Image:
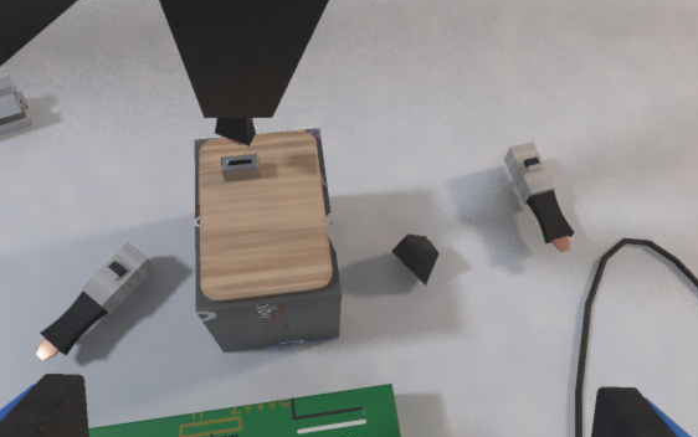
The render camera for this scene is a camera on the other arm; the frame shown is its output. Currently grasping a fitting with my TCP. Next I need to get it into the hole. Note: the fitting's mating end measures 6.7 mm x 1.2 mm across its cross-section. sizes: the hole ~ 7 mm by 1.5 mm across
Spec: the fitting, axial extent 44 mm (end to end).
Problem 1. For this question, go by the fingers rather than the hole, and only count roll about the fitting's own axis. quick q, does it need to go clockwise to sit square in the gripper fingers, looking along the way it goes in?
no

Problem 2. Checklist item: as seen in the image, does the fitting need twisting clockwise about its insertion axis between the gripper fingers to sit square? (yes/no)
No

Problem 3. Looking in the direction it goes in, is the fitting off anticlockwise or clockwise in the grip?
clockwise

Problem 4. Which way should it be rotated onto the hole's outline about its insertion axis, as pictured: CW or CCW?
CCW

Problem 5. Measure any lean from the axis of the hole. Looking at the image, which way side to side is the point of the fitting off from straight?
Left

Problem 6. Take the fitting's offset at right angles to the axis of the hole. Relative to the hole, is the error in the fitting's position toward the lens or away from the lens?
Away from the lens

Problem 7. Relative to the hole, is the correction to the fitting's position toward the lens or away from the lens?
Toward the lens
